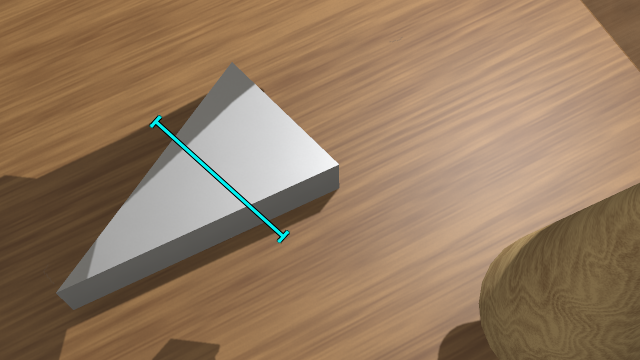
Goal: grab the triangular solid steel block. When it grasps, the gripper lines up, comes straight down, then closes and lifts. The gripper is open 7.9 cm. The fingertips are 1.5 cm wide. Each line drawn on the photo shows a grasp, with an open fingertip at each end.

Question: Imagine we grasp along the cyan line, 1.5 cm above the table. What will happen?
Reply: It's held firmly, and lifts cleanly.
